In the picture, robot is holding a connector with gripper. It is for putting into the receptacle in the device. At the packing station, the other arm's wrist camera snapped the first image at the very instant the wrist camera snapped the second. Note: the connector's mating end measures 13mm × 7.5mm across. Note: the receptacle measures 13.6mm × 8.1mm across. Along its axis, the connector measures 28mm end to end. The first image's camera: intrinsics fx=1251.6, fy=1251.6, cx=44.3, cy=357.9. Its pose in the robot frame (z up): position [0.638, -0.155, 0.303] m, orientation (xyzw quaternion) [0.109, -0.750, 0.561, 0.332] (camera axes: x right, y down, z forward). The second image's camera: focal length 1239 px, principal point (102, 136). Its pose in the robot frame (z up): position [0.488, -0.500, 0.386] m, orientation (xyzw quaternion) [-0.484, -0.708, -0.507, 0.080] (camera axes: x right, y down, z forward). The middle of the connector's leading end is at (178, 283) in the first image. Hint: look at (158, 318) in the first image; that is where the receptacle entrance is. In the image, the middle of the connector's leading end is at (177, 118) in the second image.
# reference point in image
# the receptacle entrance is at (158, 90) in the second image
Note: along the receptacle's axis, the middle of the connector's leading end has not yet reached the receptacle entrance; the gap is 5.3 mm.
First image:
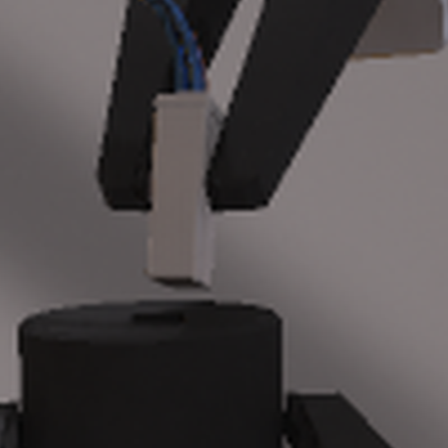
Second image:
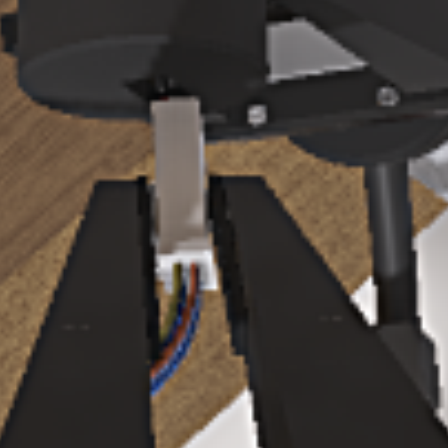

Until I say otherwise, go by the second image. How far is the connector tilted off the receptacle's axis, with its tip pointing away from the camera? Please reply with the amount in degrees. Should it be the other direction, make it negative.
+14

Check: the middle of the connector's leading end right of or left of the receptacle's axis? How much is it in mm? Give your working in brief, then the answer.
Tip at (177, 118), receptacle at (158, 90)
Gap along the axis ≈ 5.3 mm
Pushed straight in, it lands at (176, 87)
Its miss has a component of 18.4 px right
Scale that way ≈ 6.06 px/mm
Offset = 18.4 / 6.06 = 3.0 mm
So: Right, 3.0 mm

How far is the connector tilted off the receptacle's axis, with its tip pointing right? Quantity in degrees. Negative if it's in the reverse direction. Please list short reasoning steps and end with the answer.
Tip at (177, 118)
20 mm back along its center line: (184, 227)
If it were straight, that would be at (181, 237)
The difference has a component of 3.2 px right
At about 6.37 px/mm, that's 3.2 / 6.37 = 0.5 mm
Its back end leans asin(0.5 / 20) = 1° that way, so its tip points left
So: -1

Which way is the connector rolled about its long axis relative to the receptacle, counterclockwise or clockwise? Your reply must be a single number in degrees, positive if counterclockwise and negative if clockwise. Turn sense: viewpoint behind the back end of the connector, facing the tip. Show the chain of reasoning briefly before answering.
Across its tip, its midline runs from (155, 120) to (200, 116)
Matched to the receptacle, that would run from (156, 123) to (199, 113)
So it's rolled about 17° clockwise
So: -17
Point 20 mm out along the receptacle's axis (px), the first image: (155, 188)
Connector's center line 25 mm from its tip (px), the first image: (190, 123)
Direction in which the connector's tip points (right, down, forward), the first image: [-0.08, 1.00, -0.05]
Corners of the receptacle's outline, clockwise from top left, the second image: (119, 82), (166, 75), (196, 98), (151, 105)
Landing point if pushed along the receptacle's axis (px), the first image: (179, 317)

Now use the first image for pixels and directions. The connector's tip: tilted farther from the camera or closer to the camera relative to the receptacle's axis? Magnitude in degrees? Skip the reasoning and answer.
Closer, 13°

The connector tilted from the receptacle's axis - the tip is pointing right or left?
Left

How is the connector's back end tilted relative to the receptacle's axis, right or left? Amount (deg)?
Right, 6°
